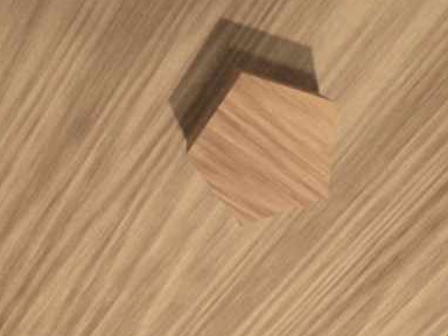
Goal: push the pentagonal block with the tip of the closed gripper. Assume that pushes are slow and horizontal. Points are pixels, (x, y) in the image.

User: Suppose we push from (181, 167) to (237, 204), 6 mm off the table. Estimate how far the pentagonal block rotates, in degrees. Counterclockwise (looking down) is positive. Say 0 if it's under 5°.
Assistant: 14

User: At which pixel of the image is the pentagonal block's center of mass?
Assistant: (262, 145)
